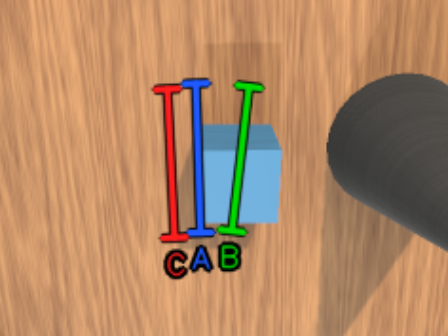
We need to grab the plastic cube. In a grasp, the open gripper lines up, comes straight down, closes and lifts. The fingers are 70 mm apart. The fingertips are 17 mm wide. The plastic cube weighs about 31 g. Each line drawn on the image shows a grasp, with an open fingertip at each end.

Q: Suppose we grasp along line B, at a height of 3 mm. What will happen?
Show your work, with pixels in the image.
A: Open fingertips: (231, 230) and (249, 86)
Way in: clear.
The fingers overlap it by 30 mm from their tips.
Width at the pads: 33 mm
Once gripped, the pads press on it head-on.
Weight: about 31 g
Center of mass: (236, 172), 3 mm horizontally from the middle of where it's gripped
The pads can hold that.
Answer: It's held firmly, and lifts cleanly.
